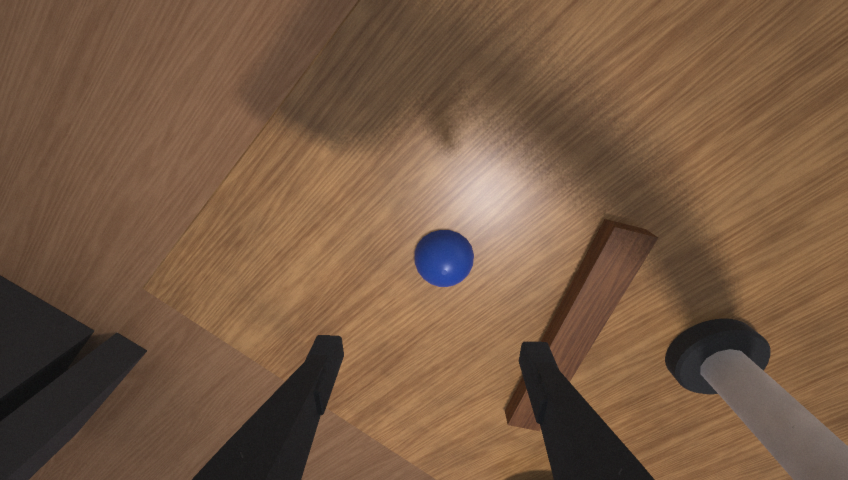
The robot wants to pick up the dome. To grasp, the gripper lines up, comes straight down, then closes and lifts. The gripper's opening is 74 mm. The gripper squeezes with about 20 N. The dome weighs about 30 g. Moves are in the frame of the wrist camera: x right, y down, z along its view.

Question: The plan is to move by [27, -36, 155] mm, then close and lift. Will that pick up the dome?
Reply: No.

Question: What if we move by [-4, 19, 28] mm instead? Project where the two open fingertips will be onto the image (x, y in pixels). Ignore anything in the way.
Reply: [350, 365] and [495, 370]

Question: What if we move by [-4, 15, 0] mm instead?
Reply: [333, 381] and [509, 387]

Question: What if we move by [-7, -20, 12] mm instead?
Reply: [334, 293] and [496, 297]

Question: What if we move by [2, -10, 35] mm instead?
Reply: [363, 306] and [503, 310]

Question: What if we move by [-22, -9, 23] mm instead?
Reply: [311, 311] and [461, 316]

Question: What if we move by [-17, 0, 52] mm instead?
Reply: [336, 317] and [463, 320]

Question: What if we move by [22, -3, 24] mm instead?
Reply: [399, 324] and [550, 328]

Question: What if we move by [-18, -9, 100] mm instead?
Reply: [353, 289] and [454, 292]
